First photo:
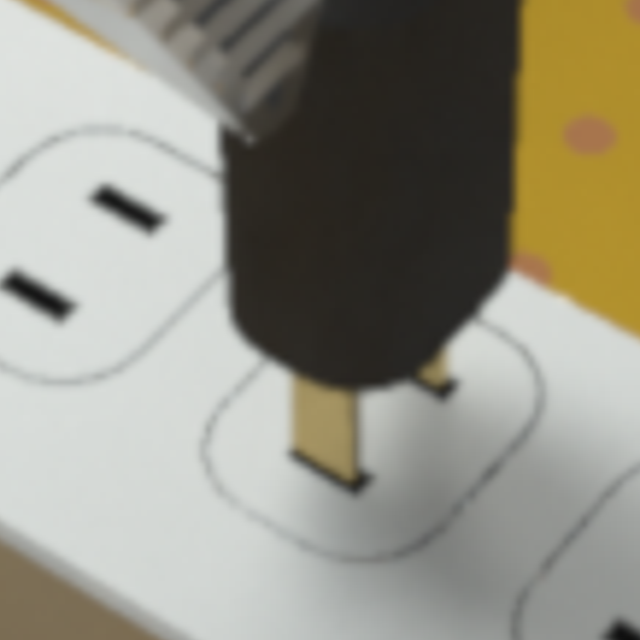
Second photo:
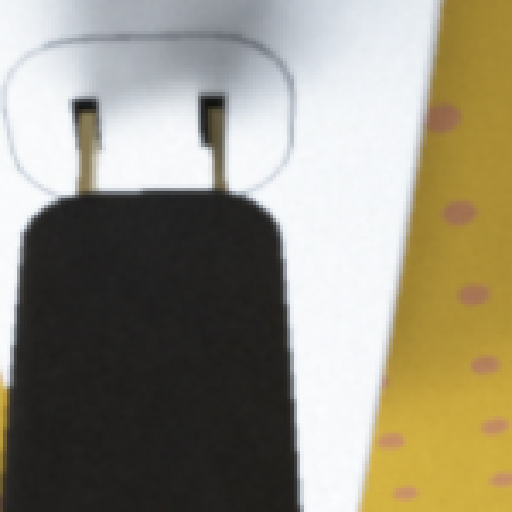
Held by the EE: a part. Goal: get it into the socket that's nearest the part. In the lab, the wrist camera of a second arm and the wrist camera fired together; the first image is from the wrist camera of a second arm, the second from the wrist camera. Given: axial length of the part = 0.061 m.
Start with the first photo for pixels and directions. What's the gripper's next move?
It's lined up and straight, so guide it straight in.
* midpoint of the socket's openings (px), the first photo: (374, 419)
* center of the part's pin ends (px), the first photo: (371, 413)
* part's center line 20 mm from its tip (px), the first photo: (370, 258)
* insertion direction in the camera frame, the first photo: [-0.02, 0.65, 0.76]
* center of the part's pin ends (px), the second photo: (153, 130)
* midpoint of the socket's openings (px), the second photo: (149, 123)
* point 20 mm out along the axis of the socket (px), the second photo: (147, 269)
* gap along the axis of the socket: 0.0012 m
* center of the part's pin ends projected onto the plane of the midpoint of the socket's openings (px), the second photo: (153, 123)
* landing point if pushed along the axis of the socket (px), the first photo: (371, 421)
